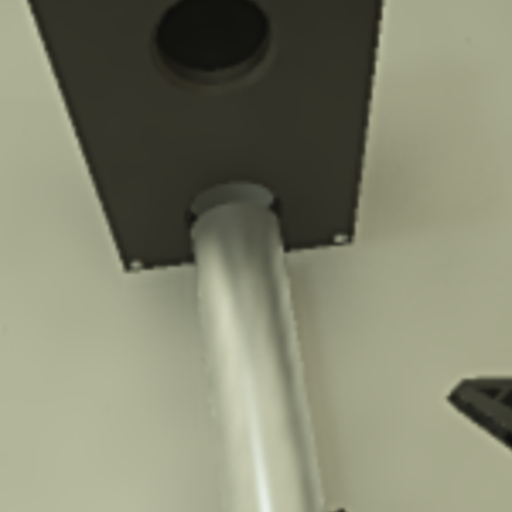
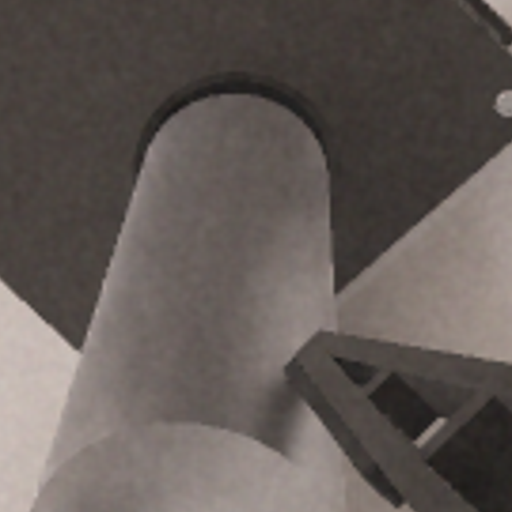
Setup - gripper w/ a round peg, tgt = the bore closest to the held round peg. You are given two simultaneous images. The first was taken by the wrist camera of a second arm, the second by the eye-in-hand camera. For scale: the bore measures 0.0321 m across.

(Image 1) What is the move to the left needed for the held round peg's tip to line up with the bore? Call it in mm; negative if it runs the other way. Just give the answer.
-0.1
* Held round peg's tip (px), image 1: (235, 229)
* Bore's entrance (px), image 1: (233, 214)
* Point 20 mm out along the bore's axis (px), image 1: (239, 260)
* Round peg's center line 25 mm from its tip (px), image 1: (243, 289)
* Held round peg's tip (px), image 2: (233, 183)
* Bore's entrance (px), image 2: (236, 172)
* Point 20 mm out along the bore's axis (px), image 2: (230, 206)
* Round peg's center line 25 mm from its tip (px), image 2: (227, 229)
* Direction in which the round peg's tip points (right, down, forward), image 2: [0.16, -0.36, 0.92]
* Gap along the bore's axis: 6.6 mm
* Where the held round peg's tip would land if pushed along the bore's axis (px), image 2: (235, 172)
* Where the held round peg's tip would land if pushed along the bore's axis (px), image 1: (233, 214)
